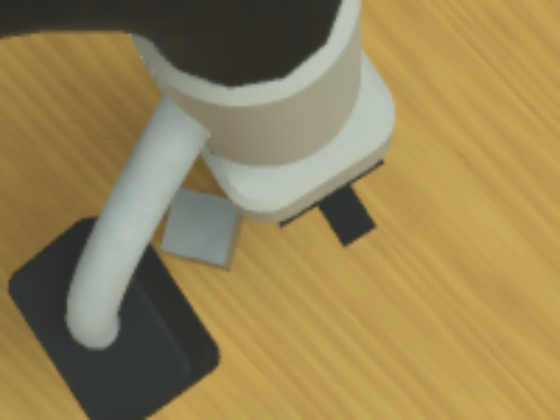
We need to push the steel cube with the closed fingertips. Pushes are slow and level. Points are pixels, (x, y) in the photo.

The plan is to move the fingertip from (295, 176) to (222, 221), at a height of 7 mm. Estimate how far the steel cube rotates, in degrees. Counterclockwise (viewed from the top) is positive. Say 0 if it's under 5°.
0
